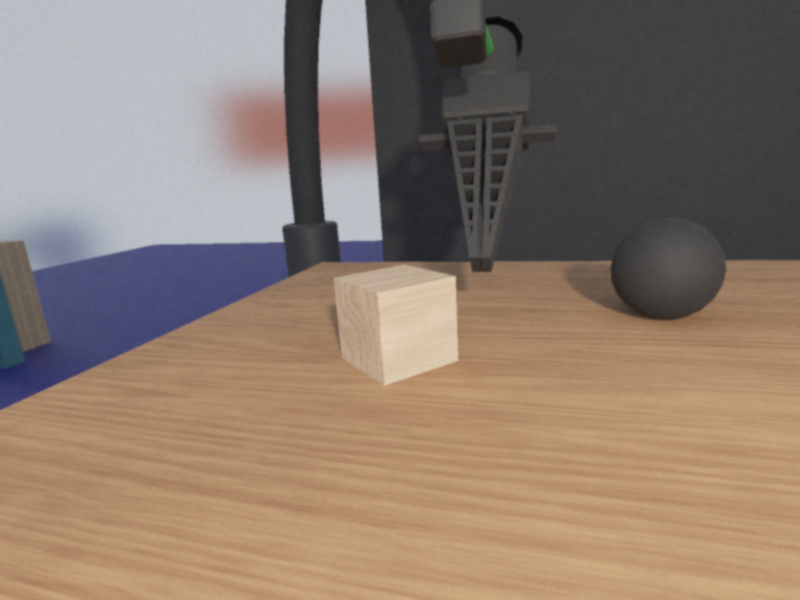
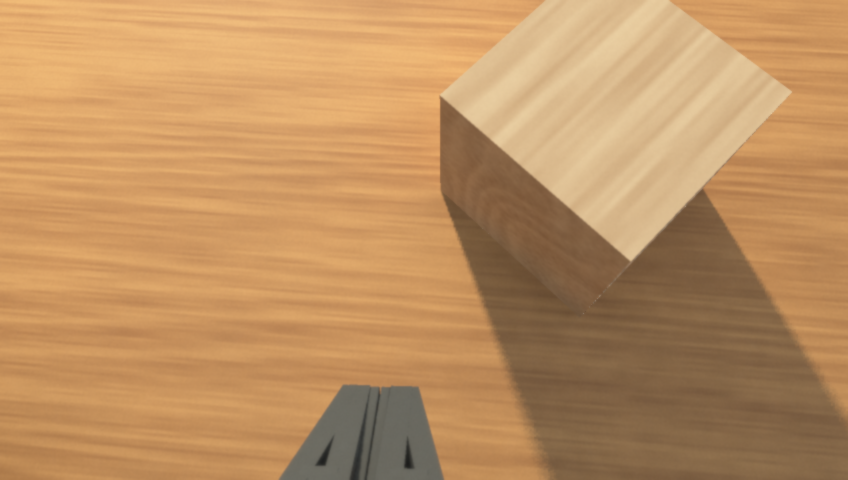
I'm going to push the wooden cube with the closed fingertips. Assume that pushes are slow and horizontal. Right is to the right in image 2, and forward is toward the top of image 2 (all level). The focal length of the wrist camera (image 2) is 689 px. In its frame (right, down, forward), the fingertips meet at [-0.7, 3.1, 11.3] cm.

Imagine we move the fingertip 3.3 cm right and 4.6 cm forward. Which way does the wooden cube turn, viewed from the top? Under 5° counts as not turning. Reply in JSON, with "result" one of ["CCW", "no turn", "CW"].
{"result": "no turn"}
